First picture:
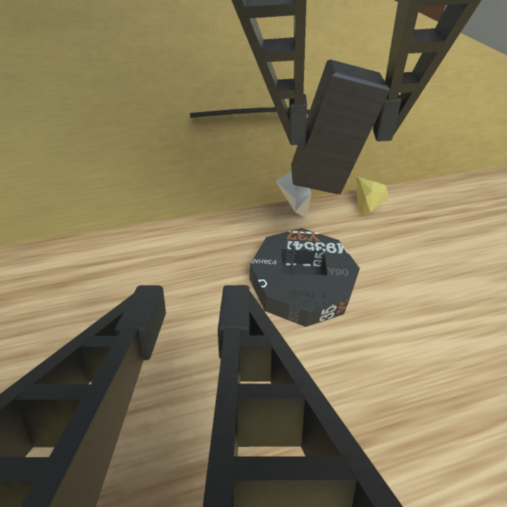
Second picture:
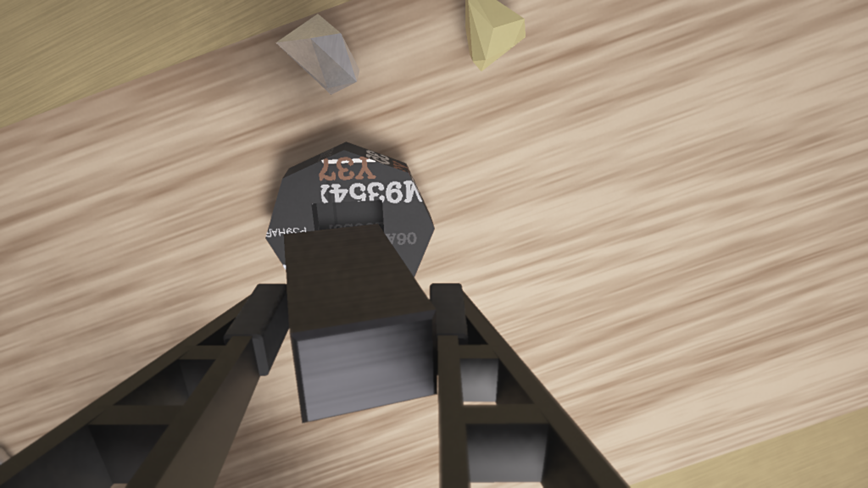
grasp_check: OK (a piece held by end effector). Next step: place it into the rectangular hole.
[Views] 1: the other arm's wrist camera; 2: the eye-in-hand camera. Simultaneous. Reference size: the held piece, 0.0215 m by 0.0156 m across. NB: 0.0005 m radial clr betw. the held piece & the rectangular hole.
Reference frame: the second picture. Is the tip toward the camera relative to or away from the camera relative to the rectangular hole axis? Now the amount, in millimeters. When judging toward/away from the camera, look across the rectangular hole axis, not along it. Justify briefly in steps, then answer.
The second picture: tip at (334, 258), rectangular hole at (349, 225)
The first picture: tip at (314, 180), rectangular hole at (303, 261)
Let g be the gap along the axis, d the offset away from the second picture's camera, and s the offset to the right in the second picture
s ≈ -2.6 mm
In the second picture it looks 8.2 mm out along the axis: 0.37 g + 0.93 d + 0.02 s = 8.2
In the first picture it looks 35.9 mm out along the axis: 0.68 g - 0.74 d - 0.01 s = 35.9
Solving: g = 43.6 mm, d = -8.5 mm
Answer: toward, 8.5 mm
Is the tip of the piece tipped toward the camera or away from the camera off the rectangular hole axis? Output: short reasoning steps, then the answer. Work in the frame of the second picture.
Tip at (334, 258)
30 mm back along its center line: (353, 316)
If it were straight, that would be at (322, 329)
The difference has a component of 14.2 px toward the camera
At about 4.71 px/mm, that's 14.2 / 4.71 = 3.0 mm
Its back end leans asin(3.0 / 30) = 6° that way, so its tip points away from the camera
Answer: away
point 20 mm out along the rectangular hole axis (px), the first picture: (309, 233)
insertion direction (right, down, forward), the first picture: [-0.04, 0.68, 0.73]
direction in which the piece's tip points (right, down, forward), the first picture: [-0.23, 0.70, 0.68]
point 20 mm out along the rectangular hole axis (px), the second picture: (345, 250)
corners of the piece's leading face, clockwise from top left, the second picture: (288, 236), (373, 226), (376, 279), (295, 290)
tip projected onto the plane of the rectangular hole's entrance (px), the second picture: (344, 200)
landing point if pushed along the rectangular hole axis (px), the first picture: (301, 249)
